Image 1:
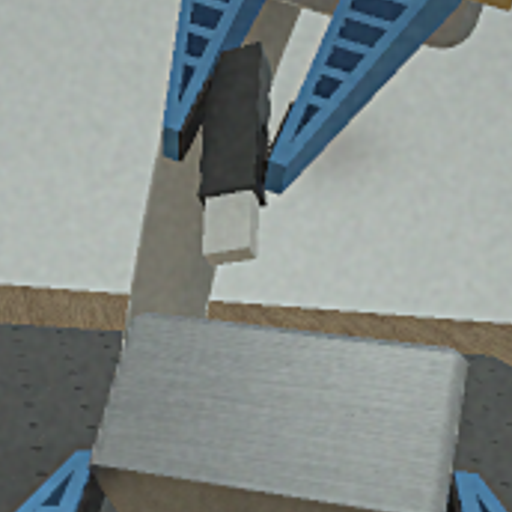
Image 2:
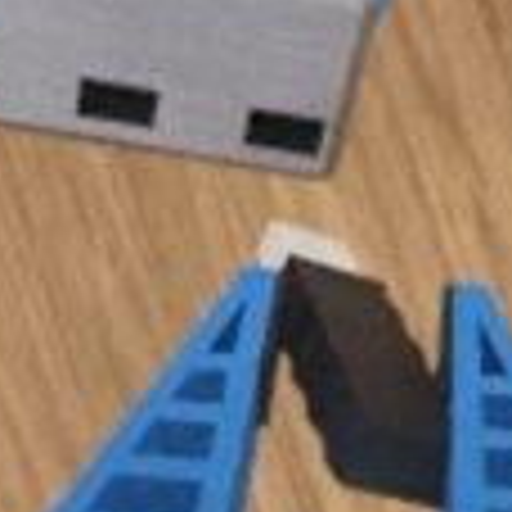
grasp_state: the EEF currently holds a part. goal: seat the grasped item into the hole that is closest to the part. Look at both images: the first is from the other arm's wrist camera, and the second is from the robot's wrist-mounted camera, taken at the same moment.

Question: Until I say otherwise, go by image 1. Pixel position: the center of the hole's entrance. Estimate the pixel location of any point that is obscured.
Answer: (203, 374)

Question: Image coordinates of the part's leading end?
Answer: (229, 256)

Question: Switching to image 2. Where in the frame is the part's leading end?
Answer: (299, 246)

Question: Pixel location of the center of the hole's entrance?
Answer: (284, 132)

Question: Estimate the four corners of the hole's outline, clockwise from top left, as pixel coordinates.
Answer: (249, 106), (327, 120), (317, 158), (241, 144)

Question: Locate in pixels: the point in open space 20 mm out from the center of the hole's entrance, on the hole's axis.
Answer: (289, 203)

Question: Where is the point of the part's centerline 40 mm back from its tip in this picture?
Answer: (392, 434)

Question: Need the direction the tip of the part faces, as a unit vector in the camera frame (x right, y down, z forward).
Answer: [-0.19, -0.49, 0.85]

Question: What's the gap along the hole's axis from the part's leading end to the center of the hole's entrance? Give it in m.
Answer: 0.0271 m

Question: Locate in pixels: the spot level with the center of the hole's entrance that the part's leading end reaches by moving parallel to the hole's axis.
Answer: (291, 145)

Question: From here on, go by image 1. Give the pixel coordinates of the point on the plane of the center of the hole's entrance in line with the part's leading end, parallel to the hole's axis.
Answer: (197, 378)

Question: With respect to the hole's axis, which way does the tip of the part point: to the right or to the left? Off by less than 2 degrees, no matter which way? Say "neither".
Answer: right

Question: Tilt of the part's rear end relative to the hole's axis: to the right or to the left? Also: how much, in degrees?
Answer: left, 10 degrees

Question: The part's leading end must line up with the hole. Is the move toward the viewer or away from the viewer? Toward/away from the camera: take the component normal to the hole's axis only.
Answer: toward

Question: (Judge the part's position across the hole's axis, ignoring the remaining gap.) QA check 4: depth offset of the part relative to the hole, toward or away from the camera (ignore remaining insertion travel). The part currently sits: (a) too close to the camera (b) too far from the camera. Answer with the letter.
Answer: b

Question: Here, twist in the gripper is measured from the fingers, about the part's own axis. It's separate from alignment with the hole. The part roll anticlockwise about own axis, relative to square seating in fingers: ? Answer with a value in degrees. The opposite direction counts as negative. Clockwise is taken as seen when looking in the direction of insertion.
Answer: -22

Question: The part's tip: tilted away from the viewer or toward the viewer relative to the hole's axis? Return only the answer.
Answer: away

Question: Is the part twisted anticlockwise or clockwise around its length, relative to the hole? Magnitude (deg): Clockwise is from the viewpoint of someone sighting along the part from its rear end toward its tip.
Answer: clockwise, 12 degrees

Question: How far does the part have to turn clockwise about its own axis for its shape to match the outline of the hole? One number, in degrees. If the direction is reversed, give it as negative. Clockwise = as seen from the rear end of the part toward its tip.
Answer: -12
